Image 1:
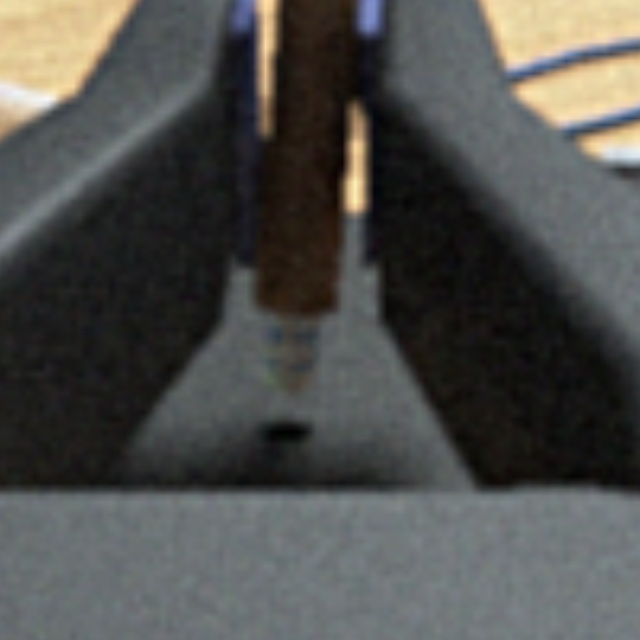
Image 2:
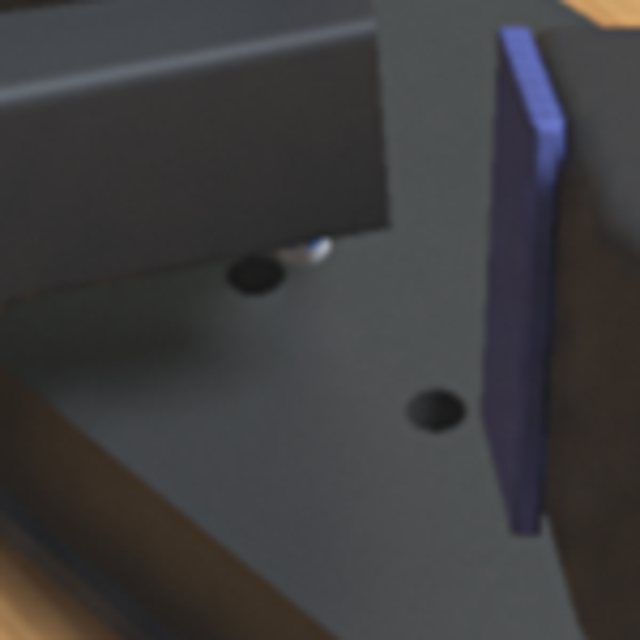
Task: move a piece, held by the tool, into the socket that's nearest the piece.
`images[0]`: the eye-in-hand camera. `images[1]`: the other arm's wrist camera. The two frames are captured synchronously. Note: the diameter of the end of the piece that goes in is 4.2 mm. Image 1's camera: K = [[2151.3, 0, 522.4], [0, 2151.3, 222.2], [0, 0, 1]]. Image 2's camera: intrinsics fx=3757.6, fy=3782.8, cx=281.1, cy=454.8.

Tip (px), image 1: x=289, y=382
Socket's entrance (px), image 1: x=285, y=432
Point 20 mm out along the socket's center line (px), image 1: x=280, y=199
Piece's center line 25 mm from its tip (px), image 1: x=313, y=87
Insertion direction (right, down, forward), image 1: [-0.02, 0.94, 0.35]
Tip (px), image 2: x=300, y=245
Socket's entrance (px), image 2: x=255, y=276
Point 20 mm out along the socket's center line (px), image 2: x=244, y=72
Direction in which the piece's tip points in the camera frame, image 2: [-0.02, 0.63, 0.78]
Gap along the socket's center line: 3 mm
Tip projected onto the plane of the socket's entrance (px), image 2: x=301, y=272
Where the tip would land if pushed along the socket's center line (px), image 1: x=289, y=413

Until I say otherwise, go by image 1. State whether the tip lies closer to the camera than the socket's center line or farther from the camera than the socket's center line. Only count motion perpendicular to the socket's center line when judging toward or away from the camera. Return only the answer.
Farther

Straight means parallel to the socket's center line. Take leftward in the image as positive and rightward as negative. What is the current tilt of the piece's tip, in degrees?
5.3°

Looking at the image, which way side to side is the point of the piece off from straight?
Left

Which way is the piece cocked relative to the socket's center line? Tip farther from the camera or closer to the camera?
Closer

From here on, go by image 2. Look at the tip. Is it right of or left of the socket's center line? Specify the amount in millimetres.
Right, 4 mm
